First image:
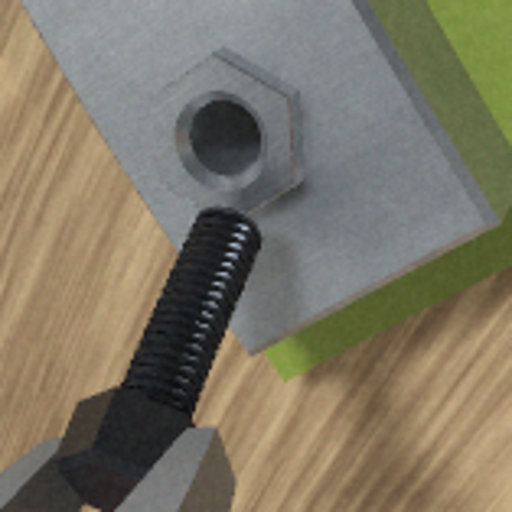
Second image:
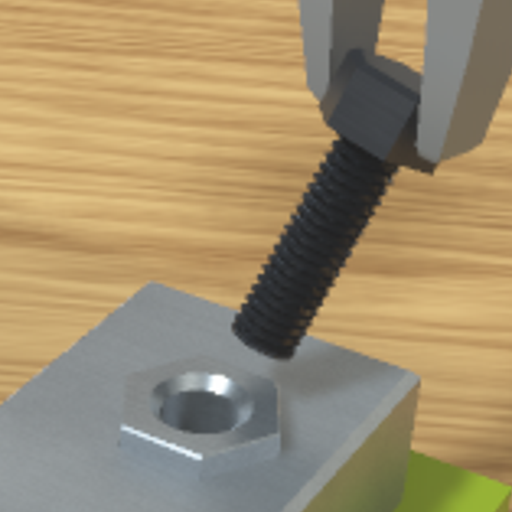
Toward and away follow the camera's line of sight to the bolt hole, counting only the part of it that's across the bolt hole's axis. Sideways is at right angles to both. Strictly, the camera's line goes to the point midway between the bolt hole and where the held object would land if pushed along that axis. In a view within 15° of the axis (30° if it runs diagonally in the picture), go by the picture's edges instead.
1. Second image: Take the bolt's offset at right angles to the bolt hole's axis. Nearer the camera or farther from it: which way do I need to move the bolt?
Nearer the camera.
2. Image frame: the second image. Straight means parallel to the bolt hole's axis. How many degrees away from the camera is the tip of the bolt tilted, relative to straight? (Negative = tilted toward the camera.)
-12°
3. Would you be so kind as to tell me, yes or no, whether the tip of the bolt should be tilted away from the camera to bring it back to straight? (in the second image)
Yes
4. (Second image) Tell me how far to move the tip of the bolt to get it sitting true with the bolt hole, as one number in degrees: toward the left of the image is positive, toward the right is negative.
-23°
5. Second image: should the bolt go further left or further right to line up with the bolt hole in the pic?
further left
